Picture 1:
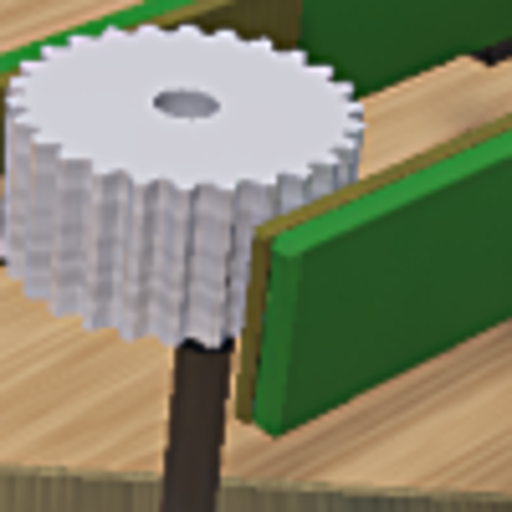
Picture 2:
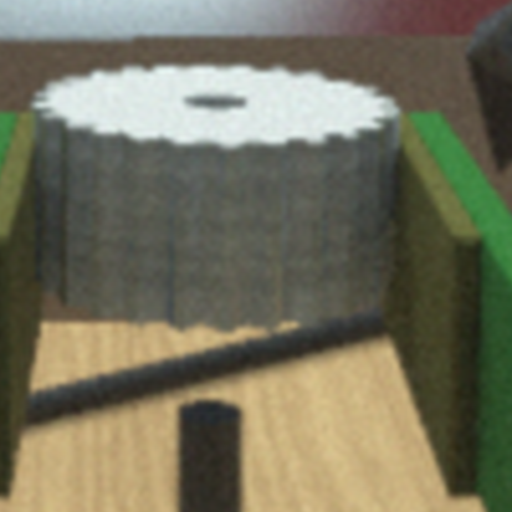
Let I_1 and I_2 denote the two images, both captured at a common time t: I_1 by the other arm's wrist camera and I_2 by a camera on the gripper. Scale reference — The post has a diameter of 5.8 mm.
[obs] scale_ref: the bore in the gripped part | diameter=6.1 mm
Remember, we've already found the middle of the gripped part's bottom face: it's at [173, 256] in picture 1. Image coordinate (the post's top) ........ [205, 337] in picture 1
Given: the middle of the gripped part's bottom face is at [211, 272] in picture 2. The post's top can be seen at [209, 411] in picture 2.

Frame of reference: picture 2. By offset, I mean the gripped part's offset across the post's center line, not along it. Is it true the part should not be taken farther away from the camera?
Yes

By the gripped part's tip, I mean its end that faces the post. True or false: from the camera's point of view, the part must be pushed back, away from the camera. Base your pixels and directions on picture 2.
False

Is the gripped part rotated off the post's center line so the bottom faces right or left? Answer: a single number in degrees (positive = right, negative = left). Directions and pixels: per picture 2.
-1

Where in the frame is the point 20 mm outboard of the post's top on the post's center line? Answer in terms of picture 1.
[225, 152]

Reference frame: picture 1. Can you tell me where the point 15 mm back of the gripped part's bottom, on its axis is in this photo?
[185, 109]

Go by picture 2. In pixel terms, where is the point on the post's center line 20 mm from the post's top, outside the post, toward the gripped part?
[210, 187]

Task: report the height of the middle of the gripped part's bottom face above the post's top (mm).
10.8 mm

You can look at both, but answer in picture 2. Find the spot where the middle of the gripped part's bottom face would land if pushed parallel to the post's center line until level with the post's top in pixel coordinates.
[211, 389]

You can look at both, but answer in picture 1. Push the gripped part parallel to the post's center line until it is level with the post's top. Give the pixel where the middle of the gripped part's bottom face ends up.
[164, 355]

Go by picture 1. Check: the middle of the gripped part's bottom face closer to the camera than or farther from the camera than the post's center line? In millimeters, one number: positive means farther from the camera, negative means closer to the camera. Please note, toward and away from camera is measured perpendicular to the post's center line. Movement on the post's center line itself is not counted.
-3.8

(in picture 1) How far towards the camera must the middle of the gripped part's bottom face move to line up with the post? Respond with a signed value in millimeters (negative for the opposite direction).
-3.8

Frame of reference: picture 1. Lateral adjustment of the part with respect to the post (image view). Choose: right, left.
Right

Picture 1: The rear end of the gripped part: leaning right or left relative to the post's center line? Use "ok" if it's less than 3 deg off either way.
ok
